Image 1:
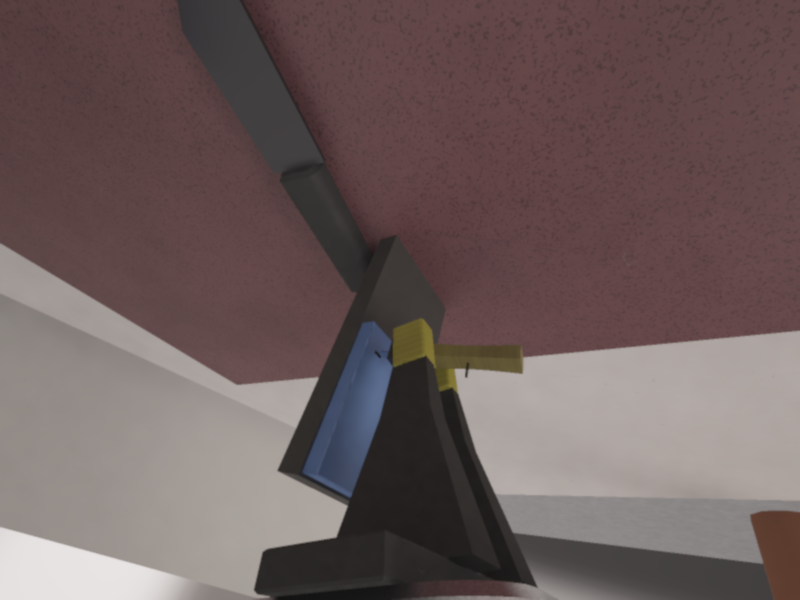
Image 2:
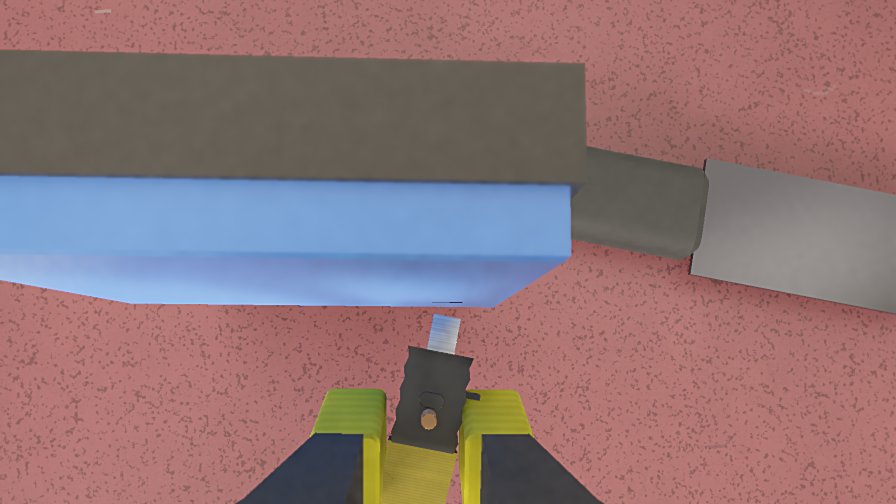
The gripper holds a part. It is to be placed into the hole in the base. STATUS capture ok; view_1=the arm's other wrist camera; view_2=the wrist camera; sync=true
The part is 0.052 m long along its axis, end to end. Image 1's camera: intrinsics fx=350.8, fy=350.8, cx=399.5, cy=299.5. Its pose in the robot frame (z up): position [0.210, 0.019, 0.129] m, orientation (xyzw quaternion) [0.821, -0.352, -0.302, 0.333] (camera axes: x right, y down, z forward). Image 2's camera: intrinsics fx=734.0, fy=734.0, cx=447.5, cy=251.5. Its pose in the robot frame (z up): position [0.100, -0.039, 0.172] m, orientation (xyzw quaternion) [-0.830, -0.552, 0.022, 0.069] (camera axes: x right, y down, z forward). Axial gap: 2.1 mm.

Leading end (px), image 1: (382, 354)
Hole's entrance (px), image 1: (377, 354)
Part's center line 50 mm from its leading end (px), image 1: (514, 359)
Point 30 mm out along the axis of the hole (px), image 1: (446, 349)
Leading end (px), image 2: (447, 316)
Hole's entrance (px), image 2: (447, 302)
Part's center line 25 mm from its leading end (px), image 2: (413, 491)
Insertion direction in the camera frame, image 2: [0.01, -0.99, 0.14]
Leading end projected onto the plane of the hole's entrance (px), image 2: (447, 302)
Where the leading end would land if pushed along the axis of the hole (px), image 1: (377, 354)
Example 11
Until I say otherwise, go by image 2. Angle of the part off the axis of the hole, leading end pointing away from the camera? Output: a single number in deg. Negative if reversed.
0
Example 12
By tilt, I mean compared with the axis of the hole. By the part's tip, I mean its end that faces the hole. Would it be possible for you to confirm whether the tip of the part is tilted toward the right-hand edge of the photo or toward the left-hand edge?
It is tilted toward the right-hand edge.
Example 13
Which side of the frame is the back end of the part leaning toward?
Left
